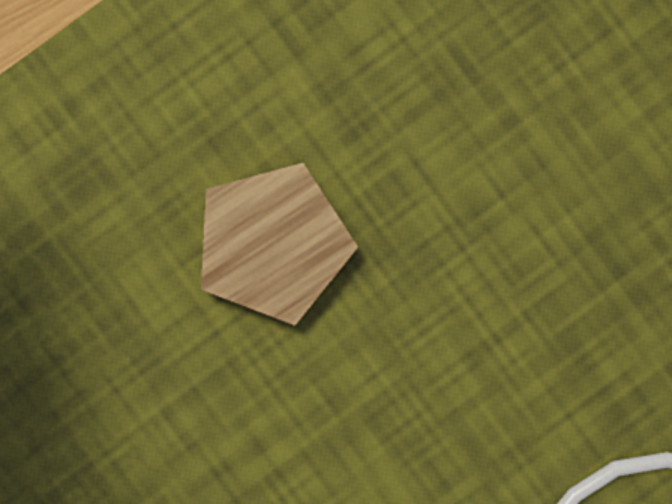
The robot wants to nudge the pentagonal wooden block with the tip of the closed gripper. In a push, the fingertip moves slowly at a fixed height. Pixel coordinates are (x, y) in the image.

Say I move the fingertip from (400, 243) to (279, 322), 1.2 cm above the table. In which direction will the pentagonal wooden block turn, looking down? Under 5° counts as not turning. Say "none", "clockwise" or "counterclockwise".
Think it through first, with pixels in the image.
In the image, it goes mostly left.
The center of mass is at (272, 242).
The push's line passes below the center of mass.
Pushing left, below the center of mass, turns it clockwise.
Answer: clockwise
